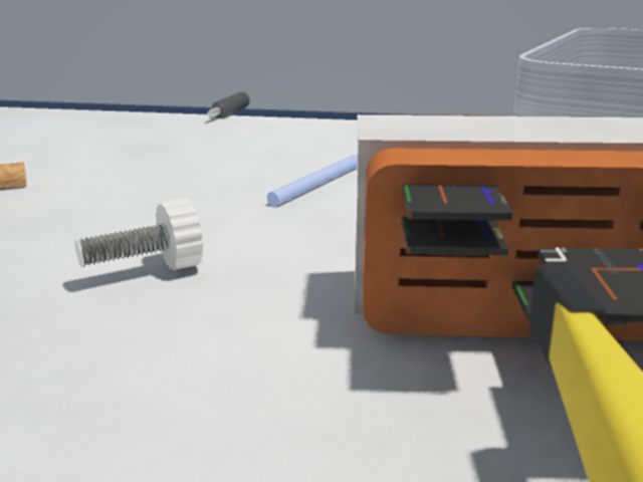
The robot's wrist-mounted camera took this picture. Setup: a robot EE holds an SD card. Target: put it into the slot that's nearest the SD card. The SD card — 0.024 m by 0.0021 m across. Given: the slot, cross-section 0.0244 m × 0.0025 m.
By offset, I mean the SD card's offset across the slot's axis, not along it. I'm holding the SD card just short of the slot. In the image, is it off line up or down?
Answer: down
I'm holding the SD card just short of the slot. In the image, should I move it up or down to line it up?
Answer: up
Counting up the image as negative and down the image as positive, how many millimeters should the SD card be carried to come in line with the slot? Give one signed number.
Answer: -0.7 mm
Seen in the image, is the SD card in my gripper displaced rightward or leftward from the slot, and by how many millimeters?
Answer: Rightward, 0.7 mm
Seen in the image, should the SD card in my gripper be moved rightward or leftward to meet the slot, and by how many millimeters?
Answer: Leftward, 0.7 mm
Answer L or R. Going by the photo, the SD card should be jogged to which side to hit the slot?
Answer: L
